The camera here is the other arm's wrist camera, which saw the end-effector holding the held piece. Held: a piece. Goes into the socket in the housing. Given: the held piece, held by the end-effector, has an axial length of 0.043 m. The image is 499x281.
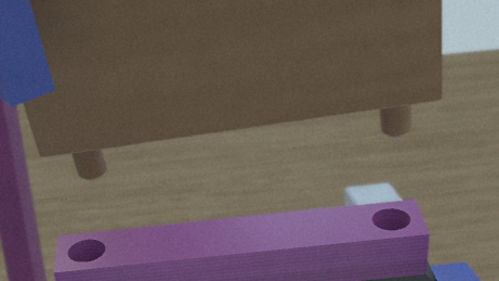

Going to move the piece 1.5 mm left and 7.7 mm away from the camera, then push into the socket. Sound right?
No. That move goes the wrong way. Tilt the piece's back end 4° right, pivoting on its leading end. Roll it 3° counterclockwise, as seen from its back end. Shift the piece 1.5 mm left and 7.7 mm towards the camera. Then guide it straight in.

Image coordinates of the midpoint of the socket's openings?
(238, 235)

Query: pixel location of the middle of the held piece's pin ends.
(242, 152)

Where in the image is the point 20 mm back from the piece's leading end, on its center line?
(222, 23)

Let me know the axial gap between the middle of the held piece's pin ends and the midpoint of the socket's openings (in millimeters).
9.2 mm

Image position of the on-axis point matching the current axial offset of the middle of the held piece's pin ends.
(234, 182)

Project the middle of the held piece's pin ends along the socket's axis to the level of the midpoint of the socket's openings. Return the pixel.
(246, 204)
